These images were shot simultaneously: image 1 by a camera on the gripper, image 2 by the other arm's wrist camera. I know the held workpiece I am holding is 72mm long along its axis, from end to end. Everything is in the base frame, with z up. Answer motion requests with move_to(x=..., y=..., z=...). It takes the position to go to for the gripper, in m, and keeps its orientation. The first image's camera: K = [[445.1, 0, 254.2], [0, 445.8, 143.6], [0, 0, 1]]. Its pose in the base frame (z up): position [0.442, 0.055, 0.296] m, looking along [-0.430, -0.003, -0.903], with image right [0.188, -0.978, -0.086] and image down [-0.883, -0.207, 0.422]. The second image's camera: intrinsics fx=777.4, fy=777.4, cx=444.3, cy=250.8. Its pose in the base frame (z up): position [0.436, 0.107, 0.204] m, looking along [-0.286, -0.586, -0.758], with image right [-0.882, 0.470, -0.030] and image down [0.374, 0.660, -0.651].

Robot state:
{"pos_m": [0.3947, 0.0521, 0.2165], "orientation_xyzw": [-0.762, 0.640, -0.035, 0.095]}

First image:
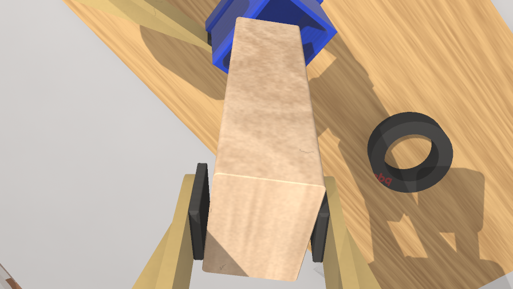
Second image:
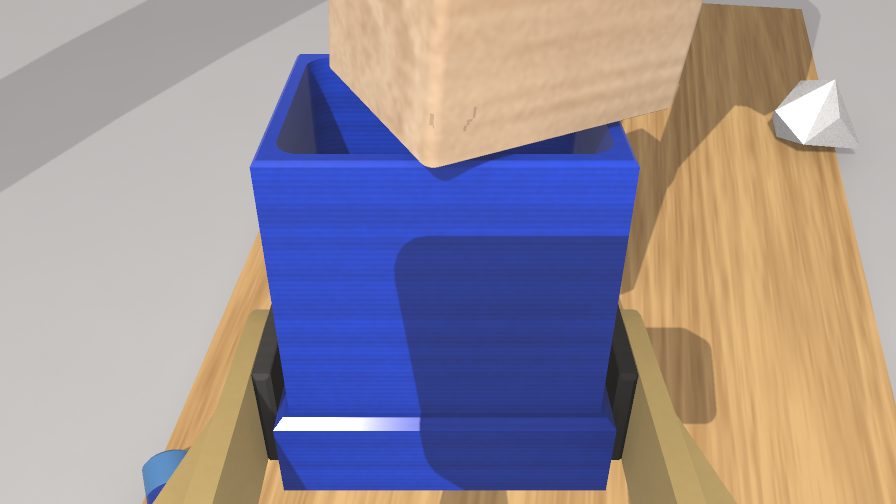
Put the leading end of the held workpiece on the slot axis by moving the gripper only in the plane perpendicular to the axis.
move_to(x=0.3985, y=0.0485, z=0.2163)
